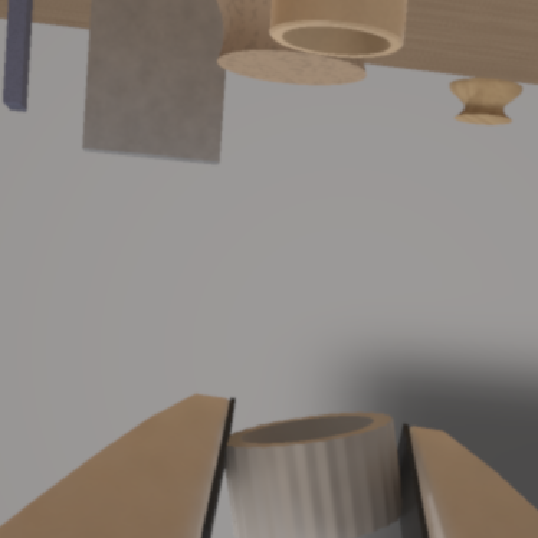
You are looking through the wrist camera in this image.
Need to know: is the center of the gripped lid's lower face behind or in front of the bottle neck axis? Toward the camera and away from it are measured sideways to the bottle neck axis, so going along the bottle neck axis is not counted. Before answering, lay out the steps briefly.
Leading end at (307, 428), bottle neck at (336, 41)
Gap along the axis ≈ 52.9 mm
Pushed straight on, it lands at (336, 47)
Its miss has a component of 6.0 px away from the viewer
Scale that way ≈ 1.79 px/mm
Offset = 6.0 / 1.79 = 3.4 mm
=> Behind
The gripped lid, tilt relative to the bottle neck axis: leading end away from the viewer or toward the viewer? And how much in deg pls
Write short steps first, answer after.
If it were straight, the gripped lid would be seen about 98° from end-on
It's seen about 99° from end-on
Its tail end leans 99 - 98 = 1° away from the viewer, so its leading end points toward the viewer
=> Toward, 1°
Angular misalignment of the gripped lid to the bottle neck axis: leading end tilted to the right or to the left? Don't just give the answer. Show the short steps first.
Leading end at (307, 428)
10 mm back along its center line: (316, 498)
If it were straight, that would be at (301, 498)
The difference has a component of 14.5 px to the right
At about 7.07 px/mm, that's 14.5 / 7.07 = 2.1 mm
Its tail end leans asin(2.1 / 10) = 12° that way, so its leading end points to the left
=> Left
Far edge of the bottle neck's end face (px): (335, 56)
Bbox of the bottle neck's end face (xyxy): [270, 22, 403, 57]
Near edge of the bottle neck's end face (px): (337, 23)
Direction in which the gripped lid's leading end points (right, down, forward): [-0.13, -0.99, -0.08]
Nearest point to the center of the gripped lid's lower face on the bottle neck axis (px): (306, 432)
